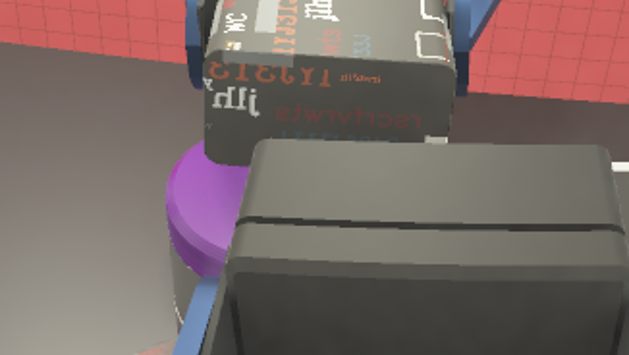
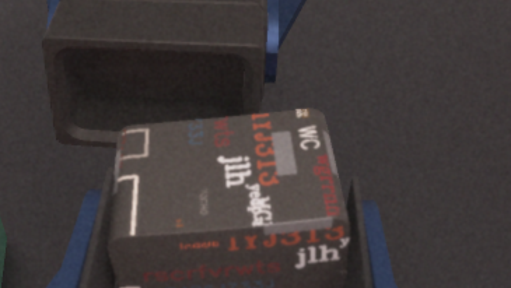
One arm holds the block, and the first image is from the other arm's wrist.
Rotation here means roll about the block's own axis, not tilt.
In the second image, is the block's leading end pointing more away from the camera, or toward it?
Away
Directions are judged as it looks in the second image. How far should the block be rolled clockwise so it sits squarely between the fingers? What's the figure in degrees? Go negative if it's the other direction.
+6
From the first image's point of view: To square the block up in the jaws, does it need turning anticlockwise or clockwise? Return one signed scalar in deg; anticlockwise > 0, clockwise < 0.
+6
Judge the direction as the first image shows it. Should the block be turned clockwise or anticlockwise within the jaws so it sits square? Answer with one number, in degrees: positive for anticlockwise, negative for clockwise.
+6
